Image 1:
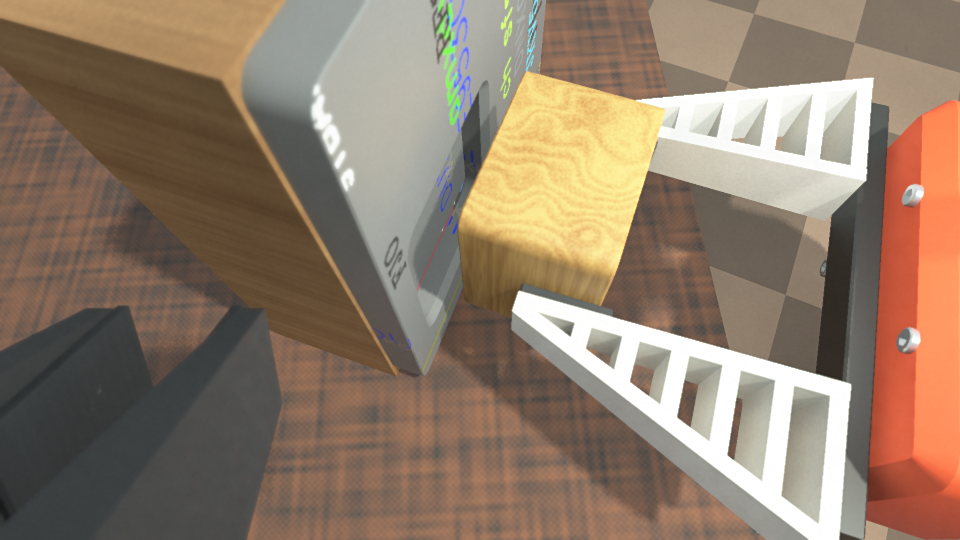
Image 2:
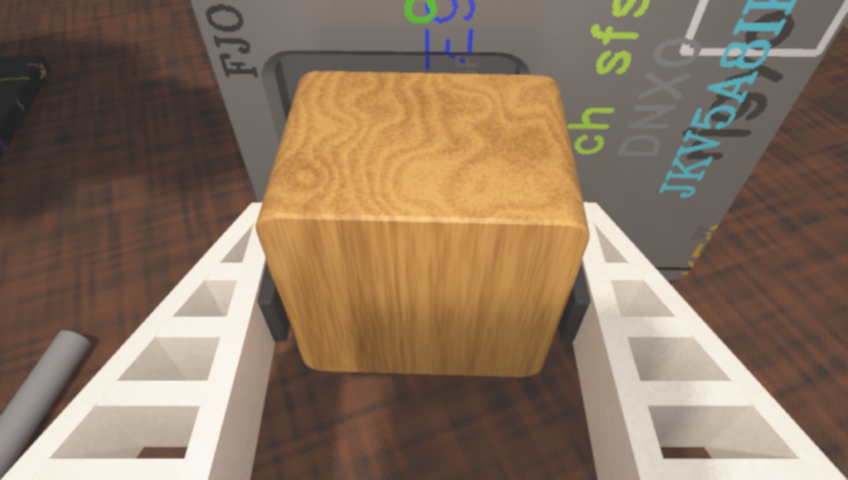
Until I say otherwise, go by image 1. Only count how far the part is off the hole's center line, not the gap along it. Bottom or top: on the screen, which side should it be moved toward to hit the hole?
bottom
